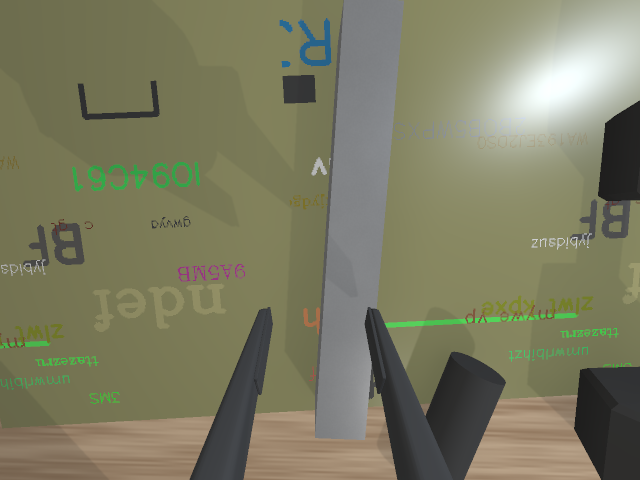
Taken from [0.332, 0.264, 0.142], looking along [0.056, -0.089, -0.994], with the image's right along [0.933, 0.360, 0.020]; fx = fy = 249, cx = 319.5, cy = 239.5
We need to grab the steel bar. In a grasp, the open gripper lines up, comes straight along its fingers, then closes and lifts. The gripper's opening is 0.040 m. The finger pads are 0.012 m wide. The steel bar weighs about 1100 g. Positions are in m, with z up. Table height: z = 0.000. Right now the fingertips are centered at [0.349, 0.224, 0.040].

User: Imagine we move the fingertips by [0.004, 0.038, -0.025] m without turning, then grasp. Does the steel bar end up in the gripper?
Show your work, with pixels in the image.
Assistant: Open fingertips: [312, 231] and [390, 232]
Their height above the table: 0.015 m
Way in: clear.
The fingers overlap it by 0.019 m from their tips.
Width at the pads: 0.025 m
Once gripped, the pads press on it head-on.
Weight: about 1100 g
Center of mass: [351, 235]
The pads can hold that.
Answer: Yes.
